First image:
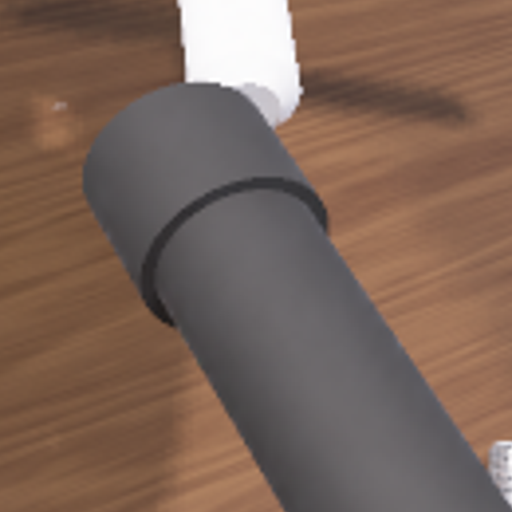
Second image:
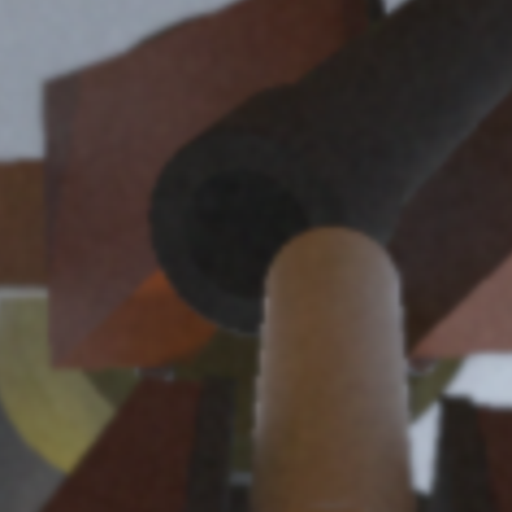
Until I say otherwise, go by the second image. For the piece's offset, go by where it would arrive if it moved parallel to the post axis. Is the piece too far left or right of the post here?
left
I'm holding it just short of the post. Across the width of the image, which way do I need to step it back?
To the right.
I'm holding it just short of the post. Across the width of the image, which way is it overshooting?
To the left.
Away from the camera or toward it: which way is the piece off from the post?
toward
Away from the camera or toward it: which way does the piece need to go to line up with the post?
away
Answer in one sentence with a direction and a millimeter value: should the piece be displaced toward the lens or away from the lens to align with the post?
It should be displaced 1.4 mm away from the lens.
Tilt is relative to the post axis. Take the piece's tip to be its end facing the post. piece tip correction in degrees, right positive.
18.8
